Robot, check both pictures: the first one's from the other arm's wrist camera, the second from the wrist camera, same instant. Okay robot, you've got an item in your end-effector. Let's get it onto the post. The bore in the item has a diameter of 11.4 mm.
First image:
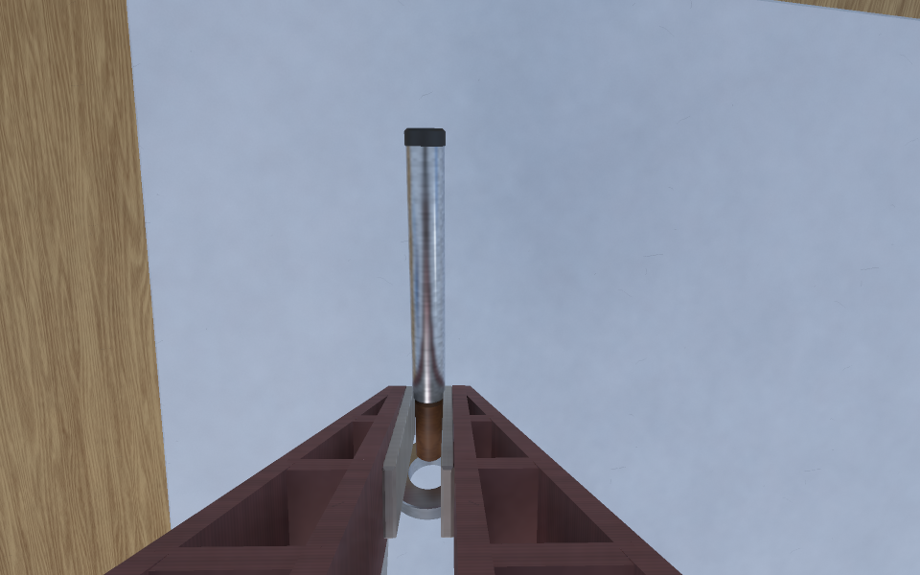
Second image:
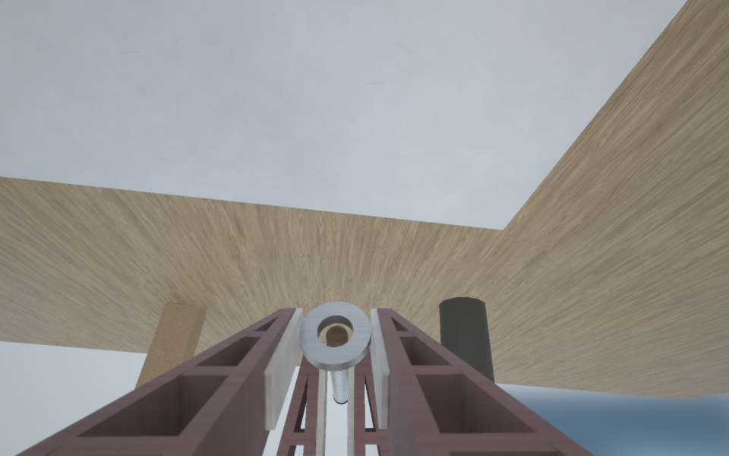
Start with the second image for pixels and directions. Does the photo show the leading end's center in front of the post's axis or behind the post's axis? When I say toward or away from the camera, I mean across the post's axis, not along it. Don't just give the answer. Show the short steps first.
The second image: leading end at (336, 338), post at (336, 334)
The first image: leading end at (429, 470), post at (429, 455)
Let g be the gap along the axis, d the offset away from the second image's camera, and s the offset to the right in the second image
s ≈ -0.3 mm
In the second image it looks -1.2 mm out along the axis: 0.36 g + 0.93 d = -1.2
In the first image it looks 3.9 mm out along the axis: 0.79 g - 0.61 d - 0.1 s = 3.9
Solving: g = 3.0 mm, d = -2.5 mm
Answer: In front
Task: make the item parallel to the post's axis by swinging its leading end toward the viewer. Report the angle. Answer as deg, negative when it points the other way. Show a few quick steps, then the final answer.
Leading end at (336, 338)
10 mm back along its center line: (333, 320)
If it were straight, that would be at (335, 326)
The difference has a component of 6.1 px away from the viewer
At about 3.17 px/mm, that's 6.1 / 3.17 = 1.9 mm
Its back end leans asin(1.9 / 10) = 11° that way, so its leading end points toward the viewer
Answer: -11
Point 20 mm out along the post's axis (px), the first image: (430, 513)
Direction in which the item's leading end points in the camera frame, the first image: [-0.04, -0.87, -0.50]
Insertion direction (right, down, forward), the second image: [-0.03, 0.60, 0.80]
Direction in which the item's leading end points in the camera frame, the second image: [0.02, 0.74, 0.67]
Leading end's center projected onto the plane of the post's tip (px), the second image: (336, 341)
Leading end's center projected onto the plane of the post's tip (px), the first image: (429, 461)
